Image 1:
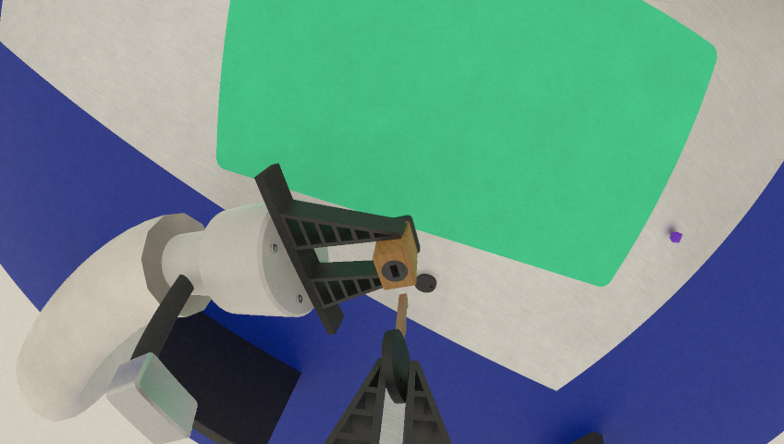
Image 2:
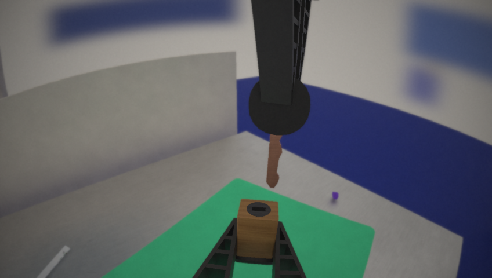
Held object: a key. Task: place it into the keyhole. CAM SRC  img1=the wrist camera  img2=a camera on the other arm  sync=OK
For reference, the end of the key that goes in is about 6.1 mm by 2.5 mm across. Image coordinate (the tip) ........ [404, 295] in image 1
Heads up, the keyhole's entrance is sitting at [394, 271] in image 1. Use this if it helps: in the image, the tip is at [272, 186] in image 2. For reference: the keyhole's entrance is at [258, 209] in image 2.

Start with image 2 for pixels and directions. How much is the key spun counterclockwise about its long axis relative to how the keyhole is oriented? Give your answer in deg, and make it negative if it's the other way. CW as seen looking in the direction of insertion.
1.1
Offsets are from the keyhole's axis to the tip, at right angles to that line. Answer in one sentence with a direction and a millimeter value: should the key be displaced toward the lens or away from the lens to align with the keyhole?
It should be displaced 3.8 mm toward the lens.
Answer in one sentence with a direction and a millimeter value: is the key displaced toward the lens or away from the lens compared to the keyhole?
It is displaced 3.8 mm away from the lens.
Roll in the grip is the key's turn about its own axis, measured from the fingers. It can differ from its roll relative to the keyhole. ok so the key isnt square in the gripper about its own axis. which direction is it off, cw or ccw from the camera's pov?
ccw
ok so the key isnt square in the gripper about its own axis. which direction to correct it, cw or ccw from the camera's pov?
cw
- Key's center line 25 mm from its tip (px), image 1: [400, 336]
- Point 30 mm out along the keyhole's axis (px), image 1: [389, 316]
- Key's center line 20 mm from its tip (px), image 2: [275, 148]
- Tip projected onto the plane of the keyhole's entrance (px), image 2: [269, 205]
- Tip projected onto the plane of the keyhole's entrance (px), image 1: [405, 279]
